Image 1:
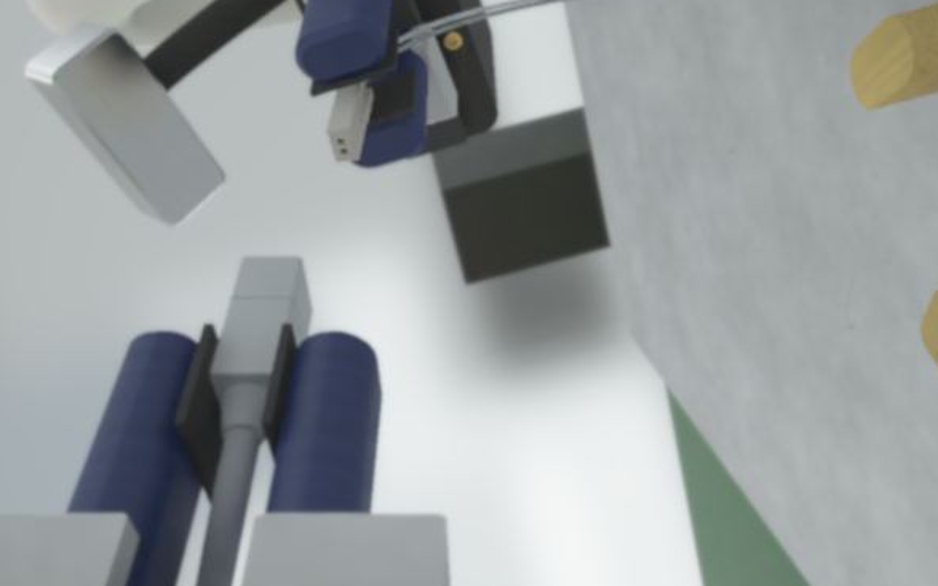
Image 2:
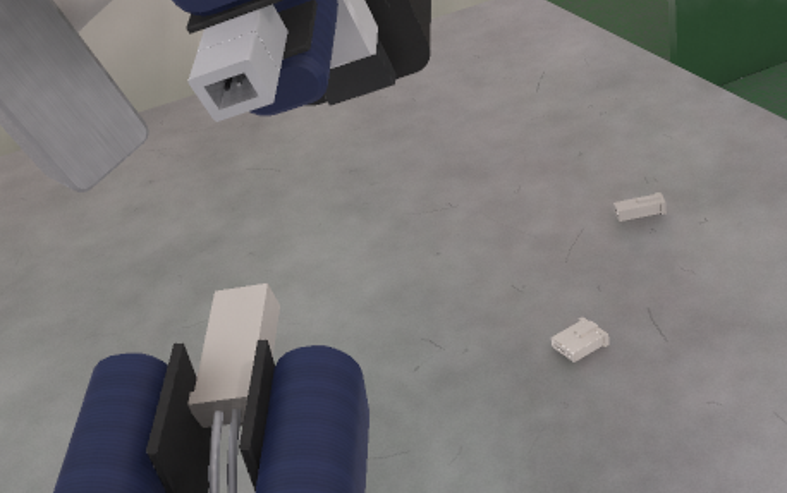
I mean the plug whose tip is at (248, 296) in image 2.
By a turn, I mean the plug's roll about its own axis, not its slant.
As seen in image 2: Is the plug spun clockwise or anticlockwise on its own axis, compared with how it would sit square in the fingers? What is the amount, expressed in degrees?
anticlockwise, 9.8 deg
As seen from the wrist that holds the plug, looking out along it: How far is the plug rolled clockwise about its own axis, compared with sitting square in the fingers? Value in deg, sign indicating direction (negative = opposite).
-9.8
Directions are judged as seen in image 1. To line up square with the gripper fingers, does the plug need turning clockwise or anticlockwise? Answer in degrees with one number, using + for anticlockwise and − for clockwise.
9.8
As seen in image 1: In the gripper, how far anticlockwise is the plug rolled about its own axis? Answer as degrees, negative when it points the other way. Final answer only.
-9.8
